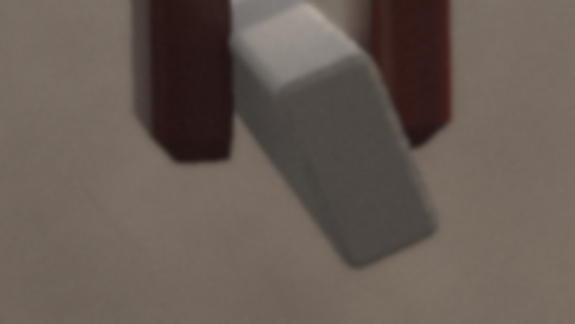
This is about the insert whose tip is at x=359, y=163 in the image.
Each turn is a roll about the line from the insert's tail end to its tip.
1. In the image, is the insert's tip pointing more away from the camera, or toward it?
Toward
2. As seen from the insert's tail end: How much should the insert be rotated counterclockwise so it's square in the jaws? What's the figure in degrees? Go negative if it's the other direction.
21
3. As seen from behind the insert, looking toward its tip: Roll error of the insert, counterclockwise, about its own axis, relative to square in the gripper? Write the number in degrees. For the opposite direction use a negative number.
-21
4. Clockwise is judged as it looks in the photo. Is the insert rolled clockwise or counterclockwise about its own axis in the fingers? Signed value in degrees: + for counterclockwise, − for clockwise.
21
